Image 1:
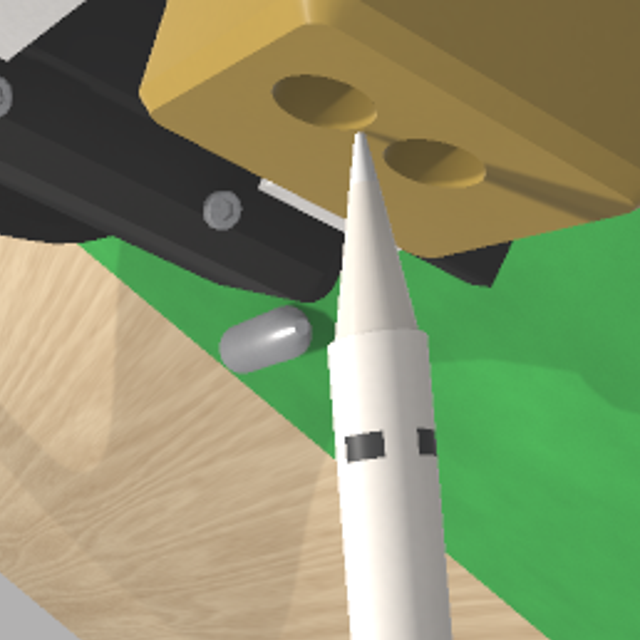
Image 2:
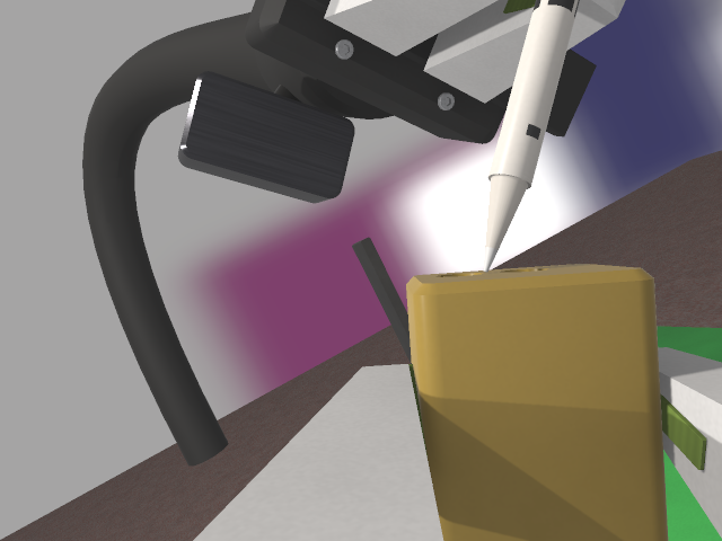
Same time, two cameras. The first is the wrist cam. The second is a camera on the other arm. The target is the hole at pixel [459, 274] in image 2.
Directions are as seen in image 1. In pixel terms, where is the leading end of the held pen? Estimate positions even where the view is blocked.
(360, 134)

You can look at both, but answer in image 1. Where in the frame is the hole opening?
(323, 103)

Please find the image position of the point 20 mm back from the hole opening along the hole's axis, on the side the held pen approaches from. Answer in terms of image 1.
(244, 355)

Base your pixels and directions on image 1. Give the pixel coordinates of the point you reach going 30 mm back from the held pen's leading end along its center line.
(391, 520)

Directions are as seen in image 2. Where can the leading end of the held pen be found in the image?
(485, 271)

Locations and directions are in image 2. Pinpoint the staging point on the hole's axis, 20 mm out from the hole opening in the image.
(451, 157)

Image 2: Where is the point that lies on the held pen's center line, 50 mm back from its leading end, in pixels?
(556, 4)

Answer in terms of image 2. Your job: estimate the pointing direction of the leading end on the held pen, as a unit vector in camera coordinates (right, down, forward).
[-0.28, 0.96, -0.10]

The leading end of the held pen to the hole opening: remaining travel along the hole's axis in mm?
0.3 mm

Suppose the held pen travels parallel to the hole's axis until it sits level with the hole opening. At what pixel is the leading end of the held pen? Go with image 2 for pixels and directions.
(485, 273)

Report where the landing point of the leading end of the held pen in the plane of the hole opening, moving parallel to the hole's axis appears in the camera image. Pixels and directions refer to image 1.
(361, 130)

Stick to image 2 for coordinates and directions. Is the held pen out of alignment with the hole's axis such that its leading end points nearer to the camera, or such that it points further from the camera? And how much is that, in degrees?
Nearer, 12 deg

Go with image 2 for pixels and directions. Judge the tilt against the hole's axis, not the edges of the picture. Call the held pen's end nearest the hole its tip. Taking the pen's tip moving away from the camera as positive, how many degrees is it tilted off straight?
-12°

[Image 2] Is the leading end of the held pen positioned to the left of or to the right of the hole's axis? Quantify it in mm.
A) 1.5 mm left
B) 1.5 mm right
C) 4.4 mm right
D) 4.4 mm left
C

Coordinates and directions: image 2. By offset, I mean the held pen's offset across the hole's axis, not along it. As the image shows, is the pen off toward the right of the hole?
Yes

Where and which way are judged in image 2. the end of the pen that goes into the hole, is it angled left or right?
left

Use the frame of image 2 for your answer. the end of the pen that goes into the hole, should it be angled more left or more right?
right
